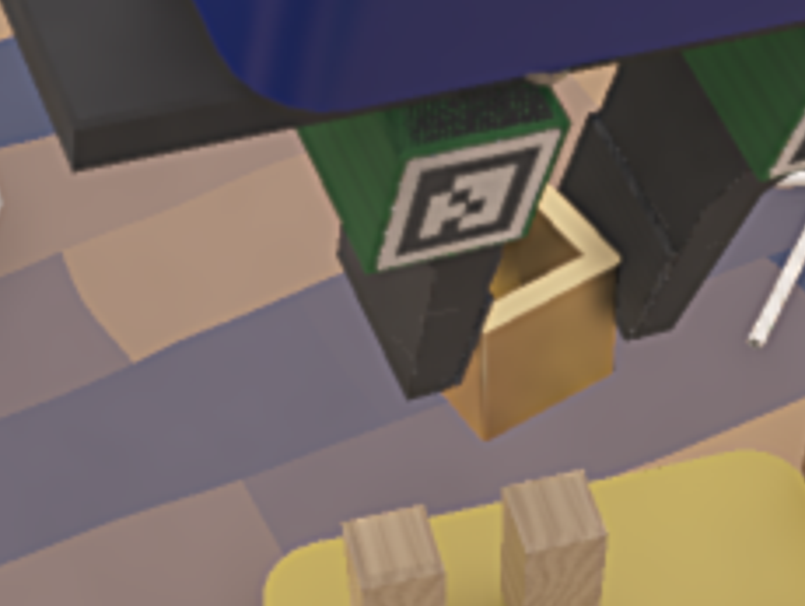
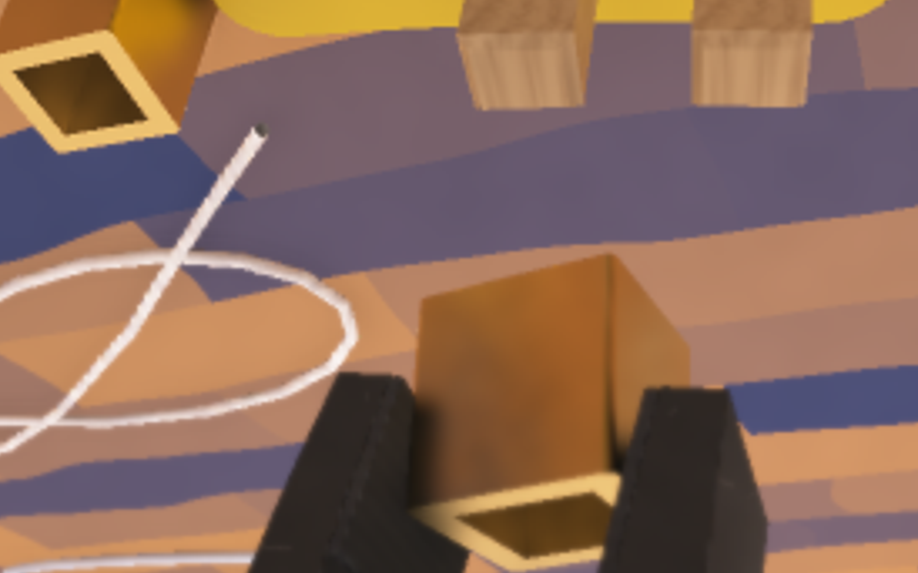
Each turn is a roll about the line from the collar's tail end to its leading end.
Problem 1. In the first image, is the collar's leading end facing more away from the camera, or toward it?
Away
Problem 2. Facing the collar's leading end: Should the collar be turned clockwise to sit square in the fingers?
No
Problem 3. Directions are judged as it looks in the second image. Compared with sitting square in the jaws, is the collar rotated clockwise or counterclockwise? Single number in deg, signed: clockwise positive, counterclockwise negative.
-7
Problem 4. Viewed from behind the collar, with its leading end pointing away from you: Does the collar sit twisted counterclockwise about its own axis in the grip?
Yes
